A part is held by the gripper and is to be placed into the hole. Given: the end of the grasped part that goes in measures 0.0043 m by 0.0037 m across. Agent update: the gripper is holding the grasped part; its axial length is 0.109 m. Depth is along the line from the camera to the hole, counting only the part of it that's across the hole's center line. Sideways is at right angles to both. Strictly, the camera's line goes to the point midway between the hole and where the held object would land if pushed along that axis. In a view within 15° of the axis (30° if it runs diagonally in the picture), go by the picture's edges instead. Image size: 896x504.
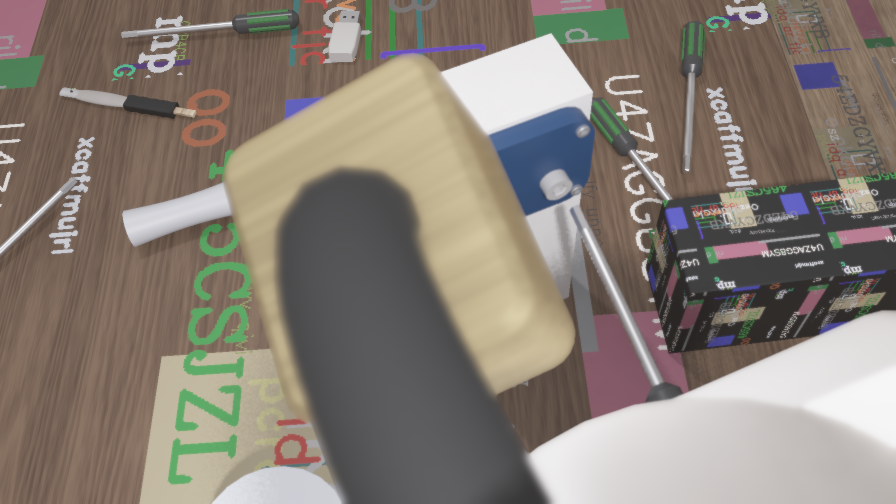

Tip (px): (574, 208)
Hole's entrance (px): (559, 190)
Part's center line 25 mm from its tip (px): (602, 267)
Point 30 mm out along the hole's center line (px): (599, 254)
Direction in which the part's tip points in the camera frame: [-0.30, -0.82, 0.48]
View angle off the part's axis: 62°
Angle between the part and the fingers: 67°
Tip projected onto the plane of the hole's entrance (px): (560, 185)
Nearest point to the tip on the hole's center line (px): (573, 213)
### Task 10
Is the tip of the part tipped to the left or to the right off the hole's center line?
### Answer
Right
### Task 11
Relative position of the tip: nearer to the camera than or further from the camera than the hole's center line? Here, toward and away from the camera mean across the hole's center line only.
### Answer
Nearer
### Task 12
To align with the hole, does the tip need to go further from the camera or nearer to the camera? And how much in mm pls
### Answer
2.8 mm further
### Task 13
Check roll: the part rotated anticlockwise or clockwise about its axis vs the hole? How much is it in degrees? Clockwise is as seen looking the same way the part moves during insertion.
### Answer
Hard to tell from this view: probably between 13° clockwise and 24° anticlockwise. I'd look again from closer, or from another side.
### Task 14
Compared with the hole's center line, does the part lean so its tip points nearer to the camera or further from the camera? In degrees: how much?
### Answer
1° nearer
